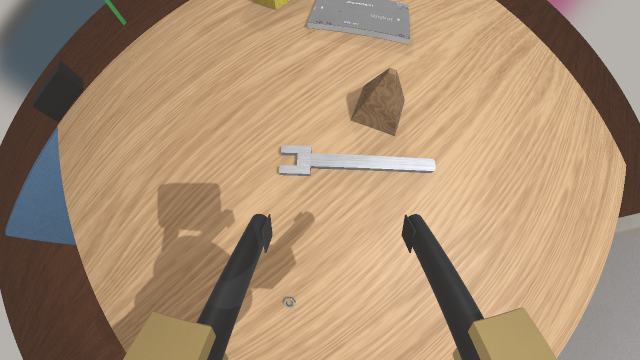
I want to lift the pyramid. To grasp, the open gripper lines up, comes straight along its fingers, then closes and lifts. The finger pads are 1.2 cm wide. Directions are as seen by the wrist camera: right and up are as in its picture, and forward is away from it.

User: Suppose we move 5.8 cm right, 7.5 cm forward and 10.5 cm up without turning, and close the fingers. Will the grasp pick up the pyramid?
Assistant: No

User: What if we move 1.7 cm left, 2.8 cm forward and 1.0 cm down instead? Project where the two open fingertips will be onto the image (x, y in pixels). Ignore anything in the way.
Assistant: [253, 231] and [359, 233]

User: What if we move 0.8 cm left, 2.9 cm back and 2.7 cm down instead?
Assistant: [241, 302] and [403, 304]
